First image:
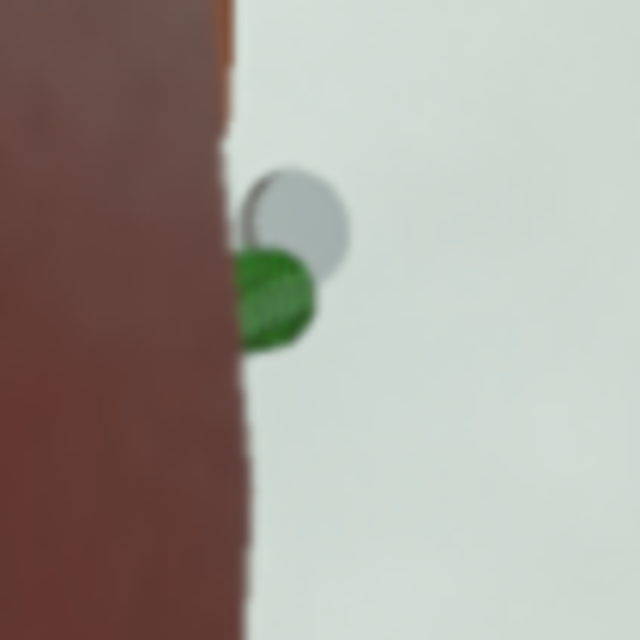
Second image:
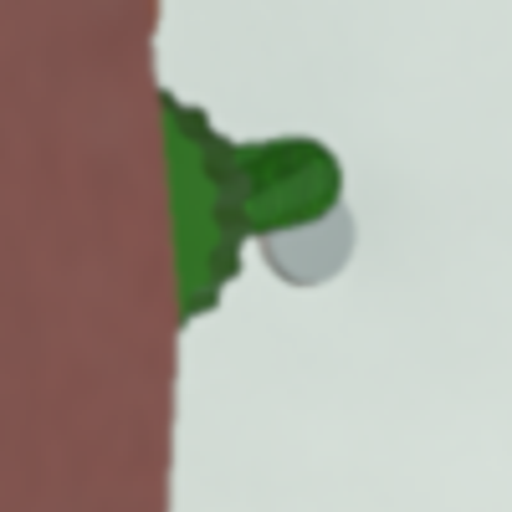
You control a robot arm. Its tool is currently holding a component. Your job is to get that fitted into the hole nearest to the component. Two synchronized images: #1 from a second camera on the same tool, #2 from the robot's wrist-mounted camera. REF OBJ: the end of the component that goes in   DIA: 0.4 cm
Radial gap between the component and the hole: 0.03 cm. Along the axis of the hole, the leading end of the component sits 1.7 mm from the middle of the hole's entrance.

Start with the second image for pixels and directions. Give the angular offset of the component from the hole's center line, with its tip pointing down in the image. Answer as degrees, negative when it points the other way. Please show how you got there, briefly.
Tip at (301, 179)
10 mm back along its center line: (219, 195)
If it were straight, that would be at (221, 177)
The difference has a component of 18.2 px down in the image
At about 24.9 px/mm, that's 18.2 / 24.9 = 0.7 mm
Its tail end leans asin(0.7 / 10) = 4° that way, so its tip points up in the image
=> -4
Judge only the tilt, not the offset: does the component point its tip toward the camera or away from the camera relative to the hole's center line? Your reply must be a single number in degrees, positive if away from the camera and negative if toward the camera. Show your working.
If it were straight, the component would be seen about 19° from end-on
It's seen about 20° from end-on
Its tail end leans 20 - 19 = 1° away from the camera, so its tip points toward the camera
=> -1
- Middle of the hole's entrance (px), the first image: (293, 229)
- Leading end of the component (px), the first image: (271, 298)
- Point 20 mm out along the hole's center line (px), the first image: (64, 299)
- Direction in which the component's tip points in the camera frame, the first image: [0.37, -0.04, 0.93]
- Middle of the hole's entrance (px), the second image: (305, 234)
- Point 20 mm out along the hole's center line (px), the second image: (132, 238)
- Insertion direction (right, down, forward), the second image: [0.36, 0.04, 0.93]
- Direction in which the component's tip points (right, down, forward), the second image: [0.37, -0.04, 0.93]
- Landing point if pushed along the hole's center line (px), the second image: (314, 180)
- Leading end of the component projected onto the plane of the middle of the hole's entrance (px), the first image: (287, 292)
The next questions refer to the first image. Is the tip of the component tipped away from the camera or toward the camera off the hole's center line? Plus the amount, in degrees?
Away, 2 deg
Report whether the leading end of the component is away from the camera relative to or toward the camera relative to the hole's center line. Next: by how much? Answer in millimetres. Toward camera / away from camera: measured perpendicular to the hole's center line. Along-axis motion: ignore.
Away, 1.0 mm
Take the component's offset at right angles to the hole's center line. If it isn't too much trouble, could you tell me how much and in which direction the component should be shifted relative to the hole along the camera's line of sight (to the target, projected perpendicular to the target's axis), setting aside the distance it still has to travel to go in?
1.0 mm toward the camera
